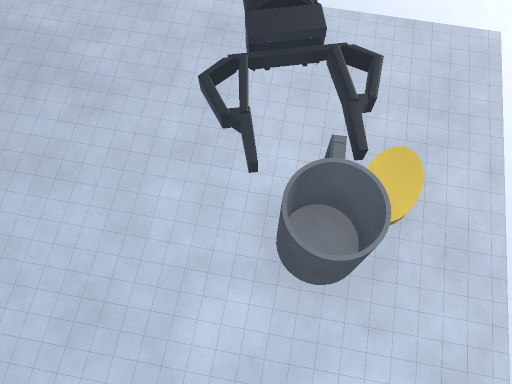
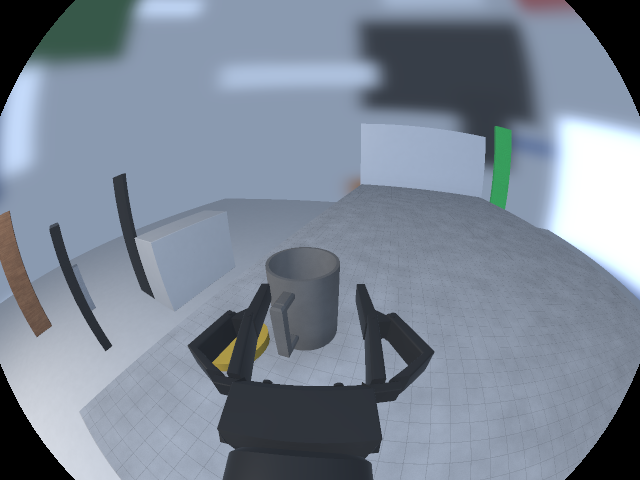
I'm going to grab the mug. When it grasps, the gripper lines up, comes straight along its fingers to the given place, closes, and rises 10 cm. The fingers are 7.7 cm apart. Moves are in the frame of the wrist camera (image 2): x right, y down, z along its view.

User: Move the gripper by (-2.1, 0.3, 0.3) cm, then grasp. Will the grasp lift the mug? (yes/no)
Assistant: yes

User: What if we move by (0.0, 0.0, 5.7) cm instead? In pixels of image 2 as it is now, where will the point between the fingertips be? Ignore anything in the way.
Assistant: (314, 280)

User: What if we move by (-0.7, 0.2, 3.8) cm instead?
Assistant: (307, 285)

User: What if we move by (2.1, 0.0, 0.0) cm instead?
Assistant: (336, 292)

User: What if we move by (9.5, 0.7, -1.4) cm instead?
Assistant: (419, 300)

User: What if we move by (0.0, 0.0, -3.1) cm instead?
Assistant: (311, 303)

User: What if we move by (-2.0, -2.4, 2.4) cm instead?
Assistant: (293, 262)

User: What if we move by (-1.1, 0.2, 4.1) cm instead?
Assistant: (303, 285)

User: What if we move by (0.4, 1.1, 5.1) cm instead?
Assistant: (317, 291)
